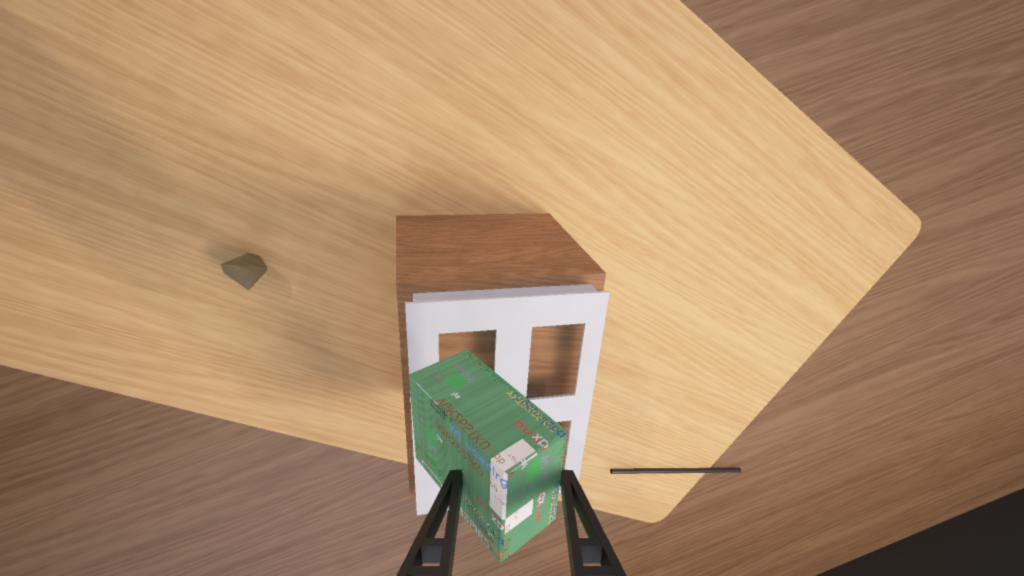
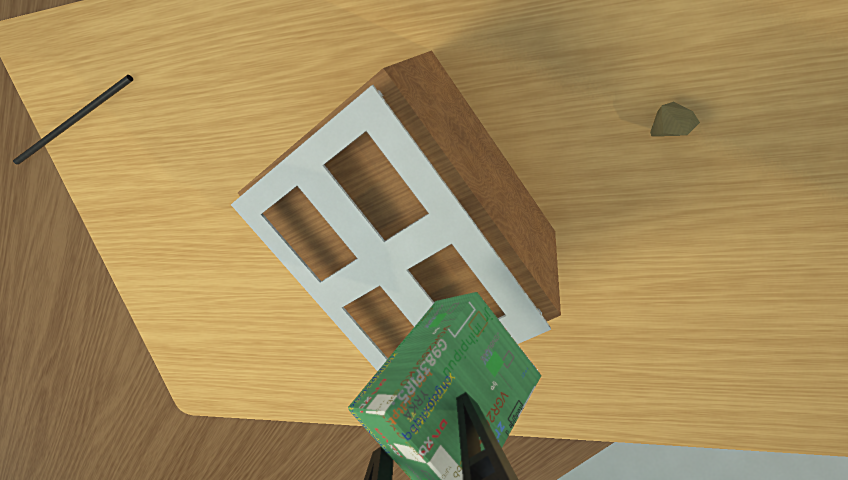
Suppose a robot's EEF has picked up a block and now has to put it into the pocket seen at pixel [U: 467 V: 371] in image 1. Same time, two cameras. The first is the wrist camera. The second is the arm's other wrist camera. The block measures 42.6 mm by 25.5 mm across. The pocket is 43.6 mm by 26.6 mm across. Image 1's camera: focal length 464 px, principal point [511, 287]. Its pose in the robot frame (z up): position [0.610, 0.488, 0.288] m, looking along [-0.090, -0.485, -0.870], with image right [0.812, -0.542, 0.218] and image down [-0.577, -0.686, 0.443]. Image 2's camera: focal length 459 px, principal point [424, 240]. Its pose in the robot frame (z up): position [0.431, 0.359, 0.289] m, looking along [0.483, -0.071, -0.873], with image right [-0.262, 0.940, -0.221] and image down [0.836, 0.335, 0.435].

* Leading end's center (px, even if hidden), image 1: [439, 403]
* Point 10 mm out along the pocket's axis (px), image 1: [470, 384]
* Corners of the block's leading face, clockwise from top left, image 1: [409, 374], [464, 350], [465, 427], [416, 454]
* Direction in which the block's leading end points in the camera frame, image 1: [-0.64, -0.39, 0.66]
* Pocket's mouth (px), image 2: [456, 292]
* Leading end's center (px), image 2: [487, 335]
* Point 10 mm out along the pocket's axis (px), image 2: [452, 304]
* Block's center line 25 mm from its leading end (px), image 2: [454, 384]
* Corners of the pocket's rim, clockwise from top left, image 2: [406, 270], [451, 243], [506, 315], [460, 337]
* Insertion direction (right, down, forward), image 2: [0.22, -0.43, 0.87]
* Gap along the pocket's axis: 31 mm
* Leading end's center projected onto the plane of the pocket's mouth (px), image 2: [494, 293]
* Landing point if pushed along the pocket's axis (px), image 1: [434, 358]

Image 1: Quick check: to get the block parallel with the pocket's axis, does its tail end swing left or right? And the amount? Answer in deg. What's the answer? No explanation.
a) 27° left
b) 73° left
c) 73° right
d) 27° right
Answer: a

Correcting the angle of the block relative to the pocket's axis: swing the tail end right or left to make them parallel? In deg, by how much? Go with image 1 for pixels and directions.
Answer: 27° left

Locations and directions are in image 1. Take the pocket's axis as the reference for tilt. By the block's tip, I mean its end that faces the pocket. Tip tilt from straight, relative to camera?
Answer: 5° toward the camera.

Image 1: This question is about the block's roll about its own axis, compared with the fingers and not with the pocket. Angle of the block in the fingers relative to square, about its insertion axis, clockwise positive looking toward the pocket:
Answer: +3°

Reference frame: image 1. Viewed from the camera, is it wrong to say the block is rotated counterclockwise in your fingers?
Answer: Yes

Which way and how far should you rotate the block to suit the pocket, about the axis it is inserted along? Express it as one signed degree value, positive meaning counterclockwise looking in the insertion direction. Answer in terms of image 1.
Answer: -2°

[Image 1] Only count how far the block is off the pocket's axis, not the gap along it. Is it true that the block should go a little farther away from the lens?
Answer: Yes

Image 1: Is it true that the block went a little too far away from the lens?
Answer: No

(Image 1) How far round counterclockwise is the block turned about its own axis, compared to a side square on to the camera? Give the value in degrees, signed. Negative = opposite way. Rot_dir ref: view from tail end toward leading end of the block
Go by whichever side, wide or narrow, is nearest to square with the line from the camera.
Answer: -29
